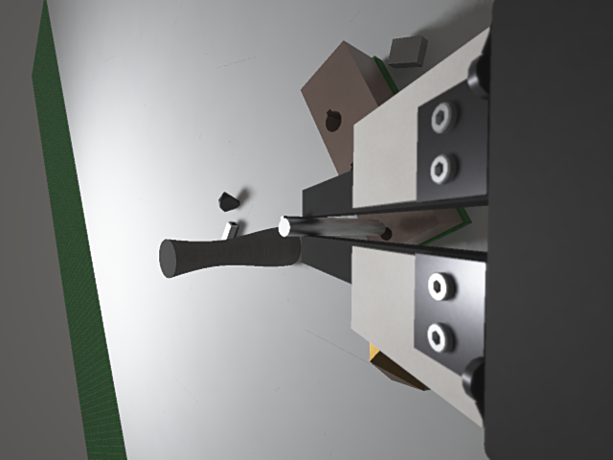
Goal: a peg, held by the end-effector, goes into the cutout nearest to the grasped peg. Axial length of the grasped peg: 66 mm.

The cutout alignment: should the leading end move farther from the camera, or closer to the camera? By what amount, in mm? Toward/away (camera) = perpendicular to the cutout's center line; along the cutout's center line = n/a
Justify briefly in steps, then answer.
Leading end at (379, 228), cutout at (386, 233)
Gap along the axis ≈ 6.8 mm
Pushed straight in, it lands at (386, 227)
Its miss has a component of 0.7 px closer to the camera
Scale that way ≈ 1.59 px/mm
Offset = 0.7 / 1.59 = 0.4 mm
Answer: farther, 0.4 mm
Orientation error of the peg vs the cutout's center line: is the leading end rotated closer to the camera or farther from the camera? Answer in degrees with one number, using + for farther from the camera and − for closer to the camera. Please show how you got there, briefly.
If it were straight, the peg would be seen about 31° from end-on
It's seen about 36° from end-on
Its back end leans 36 - 31 = 5° farther from the camera, so its leading end points closer to the camera
Answer: -5
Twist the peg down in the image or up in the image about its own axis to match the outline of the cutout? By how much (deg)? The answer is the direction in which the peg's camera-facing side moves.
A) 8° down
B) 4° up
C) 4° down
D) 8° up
D
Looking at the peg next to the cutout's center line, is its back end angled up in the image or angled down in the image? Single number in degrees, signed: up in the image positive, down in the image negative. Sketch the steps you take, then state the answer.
Leading end at (379, 228)
50 mm back along its center line: (311, 227)
If it were straight, that would be at (319, 232)
The difference has a component of 5.9 px up in the image
At about 2.28 px/mm, that's 5.9 / 2.28 = 2.6 mm
Its back end leans asin(2.6 / 50) = 3° that way, so its leading end points down in the image
Answer: +3
